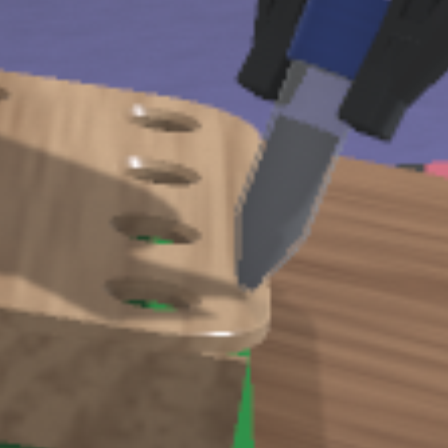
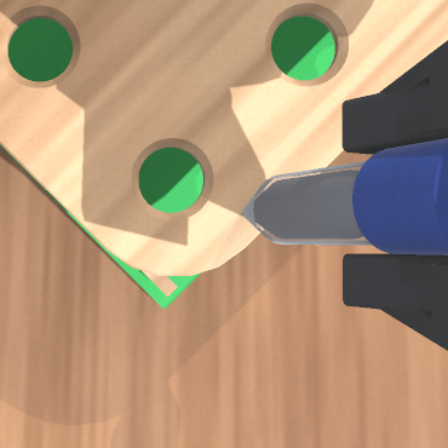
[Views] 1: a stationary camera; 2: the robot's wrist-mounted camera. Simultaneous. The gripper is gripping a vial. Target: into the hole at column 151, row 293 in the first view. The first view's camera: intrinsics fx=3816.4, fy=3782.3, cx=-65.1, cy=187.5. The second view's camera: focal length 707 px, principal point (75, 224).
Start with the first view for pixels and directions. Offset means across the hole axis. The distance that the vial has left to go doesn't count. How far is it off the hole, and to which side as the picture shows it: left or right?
15.3 mm to the right
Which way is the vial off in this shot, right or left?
It's off to the right.
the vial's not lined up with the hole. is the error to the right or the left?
to the right
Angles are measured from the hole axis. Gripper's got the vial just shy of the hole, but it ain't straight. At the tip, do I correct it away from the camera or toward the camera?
Away
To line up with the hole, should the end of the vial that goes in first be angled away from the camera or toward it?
away
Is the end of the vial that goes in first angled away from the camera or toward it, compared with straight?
toward
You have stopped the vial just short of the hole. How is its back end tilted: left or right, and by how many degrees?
Right, 11.2°
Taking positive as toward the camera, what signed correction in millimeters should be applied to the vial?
+7.0 mm
